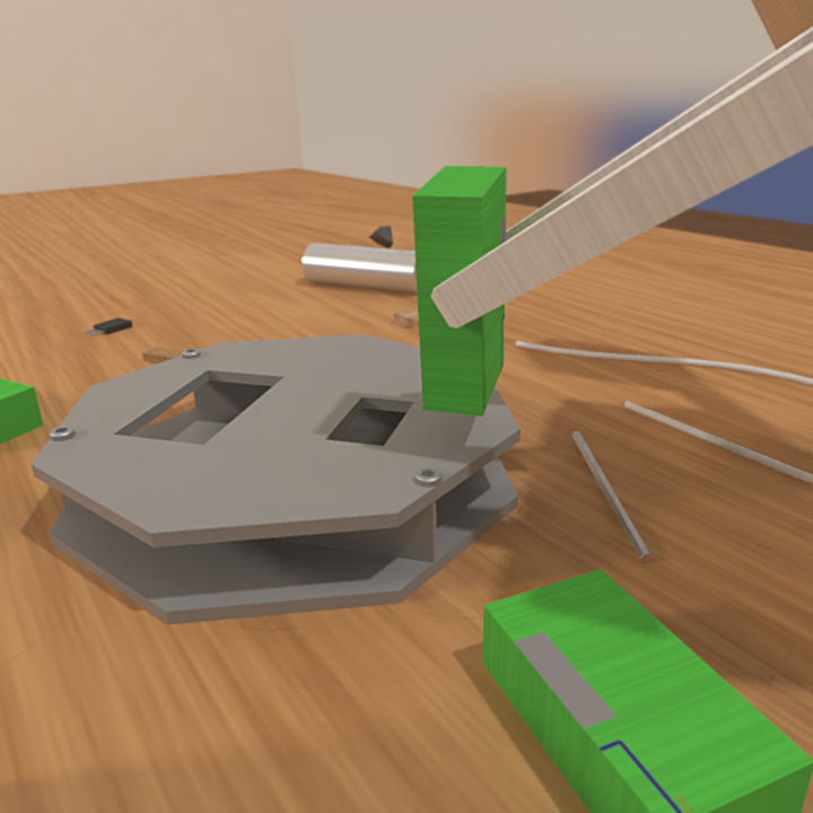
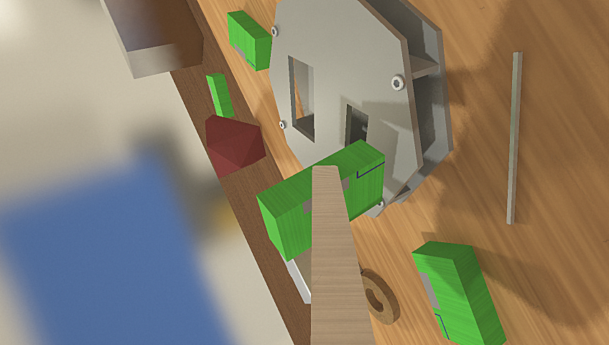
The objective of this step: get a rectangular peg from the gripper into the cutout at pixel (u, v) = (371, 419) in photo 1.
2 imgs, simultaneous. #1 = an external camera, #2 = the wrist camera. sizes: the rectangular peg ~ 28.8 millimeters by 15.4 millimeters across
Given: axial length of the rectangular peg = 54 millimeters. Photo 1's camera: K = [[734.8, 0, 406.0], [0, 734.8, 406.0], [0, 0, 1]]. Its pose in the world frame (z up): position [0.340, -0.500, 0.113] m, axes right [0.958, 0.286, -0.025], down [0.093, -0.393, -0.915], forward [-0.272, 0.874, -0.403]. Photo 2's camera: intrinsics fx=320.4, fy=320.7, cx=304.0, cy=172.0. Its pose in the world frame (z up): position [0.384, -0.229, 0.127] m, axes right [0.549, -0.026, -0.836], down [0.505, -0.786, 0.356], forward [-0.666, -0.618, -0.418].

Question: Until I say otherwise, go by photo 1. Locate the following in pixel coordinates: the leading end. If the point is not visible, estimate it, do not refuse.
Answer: (465, 386)
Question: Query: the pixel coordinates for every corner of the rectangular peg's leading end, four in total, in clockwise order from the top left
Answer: (450, 360), (503, 364), (482, 416), (422, 410)
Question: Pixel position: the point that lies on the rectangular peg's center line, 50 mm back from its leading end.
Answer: (462, 198)
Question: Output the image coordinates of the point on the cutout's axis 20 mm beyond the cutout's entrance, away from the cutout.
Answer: (368, 353)
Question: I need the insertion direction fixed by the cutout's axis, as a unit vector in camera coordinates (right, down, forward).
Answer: [0.03, 0.91, 0.40]
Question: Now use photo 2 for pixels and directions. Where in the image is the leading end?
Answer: (371, 171)
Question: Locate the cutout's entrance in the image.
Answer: (355, 134)
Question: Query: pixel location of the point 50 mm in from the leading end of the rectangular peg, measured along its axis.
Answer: (280, 224)
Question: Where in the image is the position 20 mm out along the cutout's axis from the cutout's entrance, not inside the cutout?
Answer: (325, 146)
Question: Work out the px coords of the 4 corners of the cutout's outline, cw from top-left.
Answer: (346, 103), (368, 115), (363, 165), (344, 151)
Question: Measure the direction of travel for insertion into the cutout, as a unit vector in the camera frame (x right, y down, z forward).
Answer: [0.84, -0.36, 0.42]
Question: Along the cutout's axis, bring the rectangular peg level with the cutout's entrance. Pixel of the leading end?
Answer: (392, 161)
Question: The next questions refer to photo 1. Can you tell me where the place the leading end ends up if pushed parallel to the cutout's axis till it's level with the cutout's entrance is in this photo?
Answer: (465, 431)
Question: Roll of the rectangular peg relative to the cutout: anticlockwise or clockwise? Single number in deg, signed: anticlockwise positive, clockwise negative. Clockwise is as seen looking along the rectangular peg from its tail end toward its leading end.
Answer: -1
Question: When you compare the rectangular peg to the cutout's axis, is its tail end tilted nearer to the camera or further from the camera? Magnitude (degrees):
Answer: Nearer, 6°
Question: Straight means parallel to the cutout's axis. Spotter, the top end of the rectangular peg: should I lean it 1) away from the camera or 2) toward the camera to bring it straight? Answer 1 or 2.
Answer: 1
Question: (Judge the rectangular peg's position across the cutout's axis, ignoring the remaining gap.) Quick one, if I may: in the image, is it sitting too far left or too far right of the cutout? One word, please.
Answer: right
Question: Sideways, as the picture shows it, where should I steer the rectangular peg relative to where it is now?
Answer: Further left
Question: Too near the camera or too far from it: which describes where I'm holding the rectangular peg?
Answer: Too near the camera.
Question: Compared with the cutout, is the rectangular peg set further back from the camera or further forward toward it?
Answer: Further forward
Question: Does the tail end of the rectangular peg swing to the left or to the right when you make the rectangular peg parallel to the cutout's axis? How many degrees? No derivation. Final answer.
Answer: Right, 2°
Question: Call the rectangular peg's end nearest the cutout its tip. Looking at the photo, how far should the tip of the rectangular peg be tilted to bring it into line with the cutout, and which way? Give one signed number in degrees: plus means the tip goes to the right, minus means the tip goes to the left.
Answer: -2°
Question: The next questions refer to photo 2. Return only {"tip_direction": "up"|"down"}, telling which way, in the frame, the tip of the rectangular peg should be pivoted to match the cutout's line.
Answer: {"tip_direction": "down"}
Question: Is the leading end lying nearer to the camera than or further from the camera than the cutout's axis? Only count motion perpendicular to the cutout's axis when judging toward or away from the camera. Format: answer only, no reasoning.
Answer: Nearer
